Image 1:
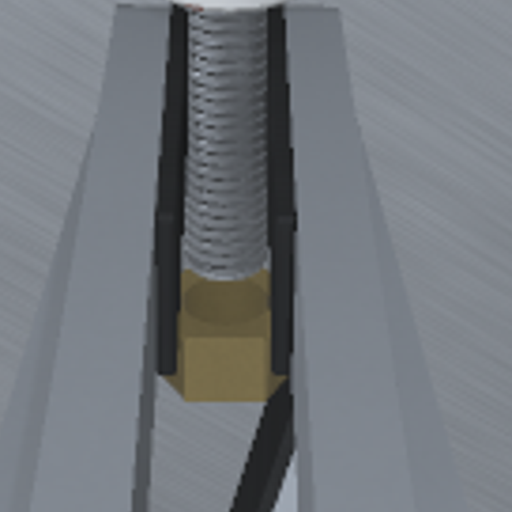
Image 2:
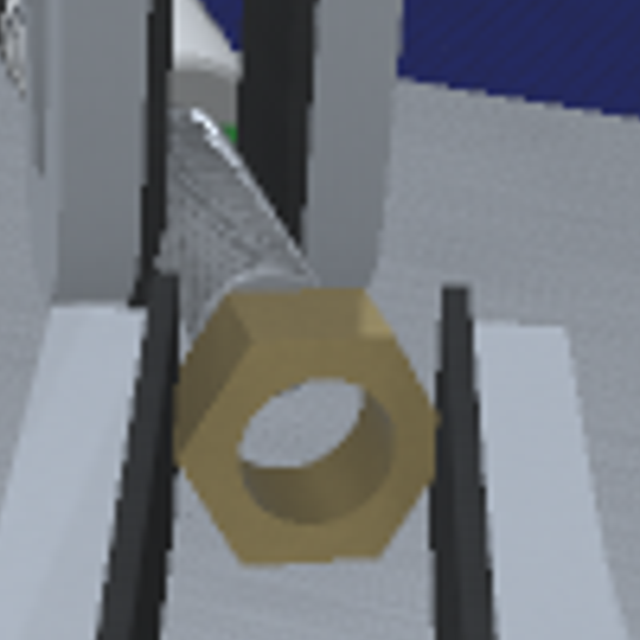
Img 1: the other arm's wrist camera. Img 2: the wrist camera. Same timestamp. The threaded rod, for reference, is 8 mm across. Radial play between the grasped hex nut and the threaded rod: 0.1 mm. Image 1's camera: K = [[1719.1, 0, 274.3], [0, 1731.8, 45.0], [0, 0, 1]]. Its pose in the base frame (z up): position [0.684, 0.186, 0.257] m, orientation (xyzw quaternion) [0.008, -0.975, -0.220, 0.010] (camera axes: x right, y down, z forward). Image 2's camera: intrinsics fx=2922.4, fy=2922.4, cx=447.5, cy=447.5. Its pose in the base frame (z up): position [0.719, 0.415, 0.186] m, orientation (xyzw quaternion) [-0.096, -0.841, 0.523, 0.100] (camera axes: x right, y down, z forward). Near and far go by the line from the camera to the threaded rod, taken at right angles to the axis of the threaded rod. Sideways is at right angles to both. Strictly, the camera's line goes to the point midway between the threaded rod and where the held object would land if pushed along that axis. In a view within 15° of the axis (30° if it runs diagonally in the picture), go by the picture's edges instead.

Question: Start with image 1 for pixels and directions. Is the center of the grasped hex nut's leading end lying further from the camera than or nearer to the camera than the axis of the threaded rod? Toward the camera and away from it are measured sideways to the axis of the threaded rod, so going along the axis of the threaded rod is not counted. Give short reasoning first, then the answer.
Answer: Image 1: leading end at (225, 300), threaded rod at (225, 259)
Image 2: leading end at (287, 398), threaded rod at (266, 336)
Let g be the gap along the axis, d the offset away from image 1's camera, and s the offset to the right in image 1
s ≈ 0.0 mm
In image 1 it looks 3.8 mm out along the axis: 0.85 g - 0.53 d = 3.8
In image 2 it looks 3.4 mm out along the axis: 0.45 g + 0.79 d + 0.43 s = 3.4
Solving: g = 5.3 mm, d = 1.3 mm
Answer: further
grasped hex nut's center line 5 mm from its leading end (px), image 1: (225, 344)
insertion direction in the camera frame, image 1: [0.02, -0.91, -0.42]
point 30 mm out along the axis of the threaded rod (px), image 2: (406, 593)
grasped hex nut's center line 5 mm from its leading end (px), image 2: (309, 438)
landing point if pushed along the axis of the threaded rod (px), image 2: (266, 358)
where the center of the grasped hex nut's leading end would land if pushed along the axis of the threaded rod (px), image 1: (226, 251)
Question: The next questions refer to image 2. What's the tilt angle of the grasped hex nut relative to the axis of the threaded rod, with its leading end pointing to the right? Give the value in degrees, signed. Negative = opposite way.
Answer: 0
